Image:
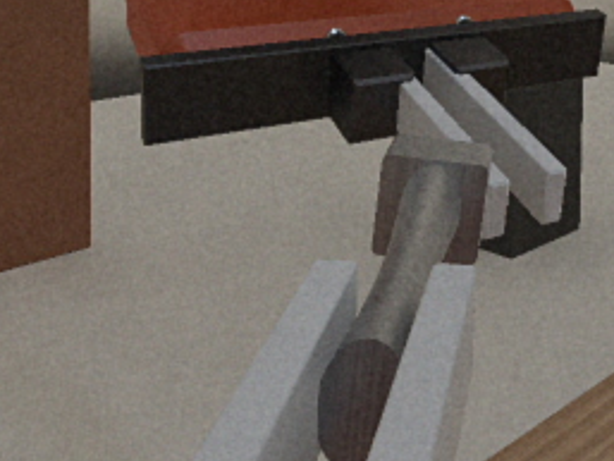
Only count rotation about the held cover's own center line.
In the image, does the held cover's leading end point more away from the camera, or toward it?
away
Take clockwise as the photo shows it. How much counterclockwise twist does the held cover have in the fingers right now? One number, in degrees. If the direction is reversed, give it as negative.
-5
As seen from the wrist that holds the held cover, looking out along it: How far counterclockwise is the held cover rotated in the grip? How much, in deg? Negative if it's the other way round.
-5
